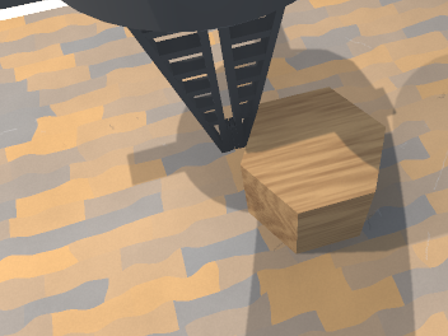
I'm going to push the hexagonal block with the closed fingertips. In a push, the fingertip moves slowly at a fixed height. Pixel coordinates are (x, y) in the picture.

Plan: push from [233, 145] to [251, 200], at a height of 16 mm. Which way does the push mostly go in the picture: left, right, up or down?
down

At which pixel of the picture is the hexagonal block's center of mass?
[312, 172]

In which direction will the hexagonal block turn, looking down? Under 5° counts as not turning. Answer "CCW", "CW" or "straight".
CCW
